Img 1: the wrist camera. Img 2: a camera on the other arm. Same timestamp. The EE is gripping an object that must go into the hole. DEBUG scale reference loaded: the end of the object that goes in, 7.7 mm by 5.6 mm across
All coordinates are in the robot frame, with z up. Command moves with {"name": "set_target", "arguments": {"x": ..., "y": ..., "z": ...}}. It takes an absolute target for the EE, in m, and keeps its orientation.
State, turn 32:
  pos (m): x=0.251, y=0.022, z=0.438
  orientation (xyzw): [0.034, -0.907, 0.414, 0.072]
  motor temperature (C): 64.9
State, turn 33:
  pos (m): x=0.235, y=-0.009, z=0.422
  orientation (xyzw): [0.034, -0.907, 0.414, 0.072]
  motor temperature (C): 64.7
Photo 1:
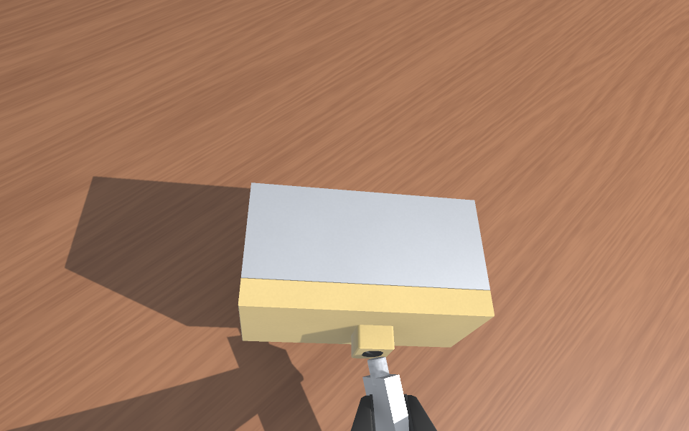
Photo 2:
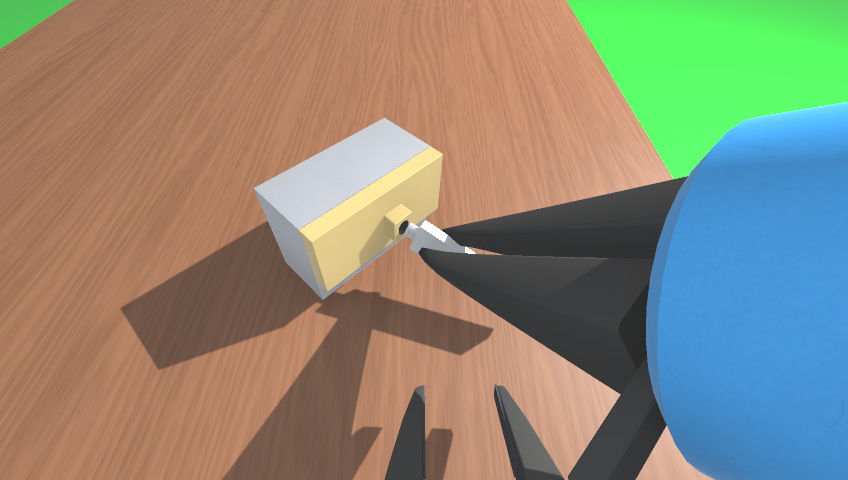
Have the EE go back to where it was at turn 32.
{"name": "set_target", "arguments": {"x": 0.251, "y": 0.022, "z": 0.438}}
